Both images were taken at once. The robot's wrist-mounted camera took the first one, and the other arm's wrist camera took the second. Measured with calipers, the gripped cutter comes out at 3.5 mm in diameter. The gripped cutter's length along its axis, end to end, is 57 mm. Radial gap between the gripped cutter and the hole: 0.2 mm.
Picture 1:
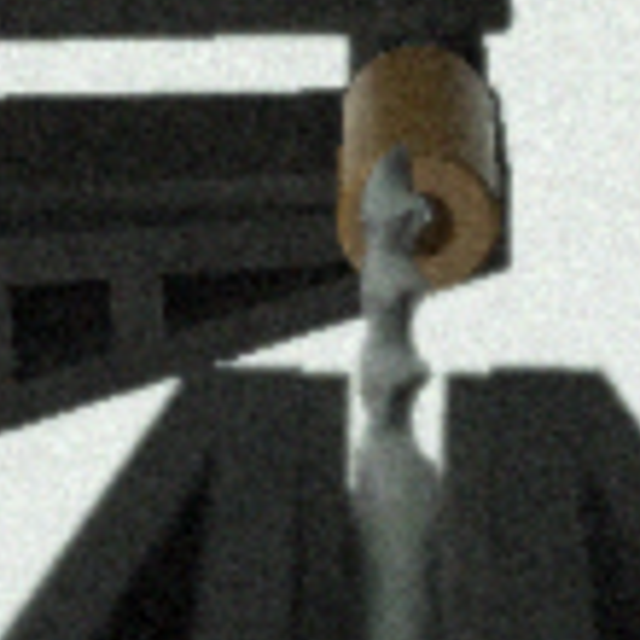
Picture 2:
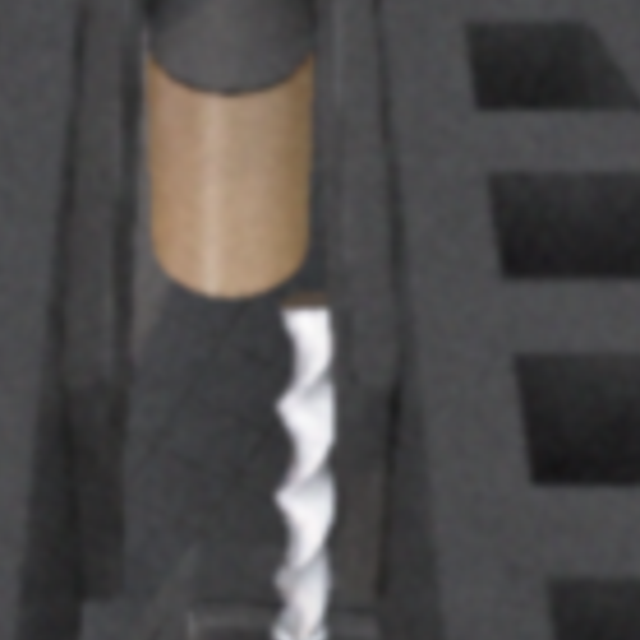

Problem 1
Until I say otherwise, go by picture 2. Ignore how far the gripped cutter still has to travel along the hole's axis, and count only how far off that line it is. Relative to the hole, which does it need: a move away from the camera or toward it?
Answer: away

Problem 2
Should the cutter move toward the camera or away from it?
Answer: away

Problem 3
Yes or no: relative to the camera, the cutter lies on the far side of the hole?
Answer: No

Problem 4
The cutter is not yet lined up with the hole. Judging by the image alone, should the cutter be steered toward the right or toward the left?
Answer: Toward the left

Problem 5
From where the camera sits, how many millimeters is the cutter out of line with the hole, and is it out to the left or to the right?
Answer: 4.6 mm, to the right
